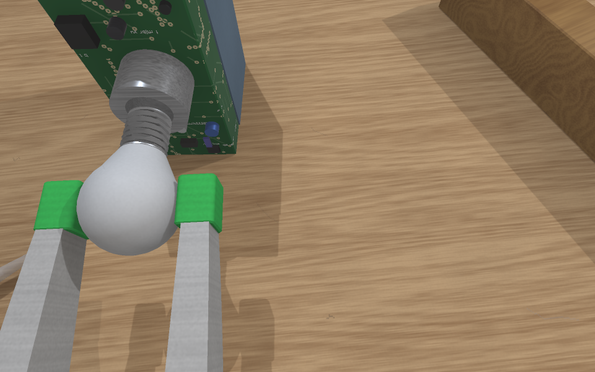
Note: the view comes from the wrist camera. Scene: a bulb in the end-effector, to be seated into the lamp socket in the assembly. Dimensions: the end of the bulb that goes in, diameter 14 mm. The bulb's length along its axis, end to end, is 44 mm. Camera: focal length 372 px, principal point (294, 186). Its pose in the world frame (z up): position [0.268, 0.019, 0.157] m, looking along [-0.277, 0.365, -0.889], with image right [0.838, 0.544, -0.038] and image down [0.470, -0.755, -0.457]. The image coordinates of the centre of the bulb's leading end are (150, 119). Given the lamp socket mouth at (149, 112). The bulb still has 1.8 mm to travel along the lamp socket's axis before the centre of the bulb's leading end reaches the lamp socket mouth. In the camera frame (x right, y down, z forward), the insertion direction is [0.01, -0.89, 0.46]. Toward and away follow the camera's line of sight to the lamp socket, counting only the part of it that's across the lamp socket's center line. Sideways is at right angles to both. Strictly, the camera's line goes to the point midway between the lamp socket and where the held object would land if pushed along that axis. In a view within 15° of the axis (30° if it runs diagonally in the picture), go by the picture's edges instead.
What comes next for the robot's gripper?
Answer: Move the bulb 0.6 mm to the left and 1.0 mm nearer to the camera. Then guide it straight in.

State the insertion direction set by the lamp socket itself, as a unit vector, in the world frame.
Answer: [-0.54, 0.84, 0.00]

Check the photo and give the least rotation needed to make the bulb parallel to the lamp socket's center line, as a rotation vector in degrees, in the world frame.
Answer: [0, 0, -1]

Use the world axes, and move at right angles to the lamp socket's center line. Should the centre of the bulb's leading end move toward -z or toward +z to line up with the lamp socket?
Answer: +z
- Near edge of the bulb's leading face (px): (153, 106)
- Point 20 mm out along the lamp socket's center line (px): (137, 166)
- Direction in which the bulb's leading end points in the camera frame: [-0.02, -0.89, 0.46]
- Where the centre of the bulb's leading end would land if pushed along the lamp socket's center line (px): (151, 114)
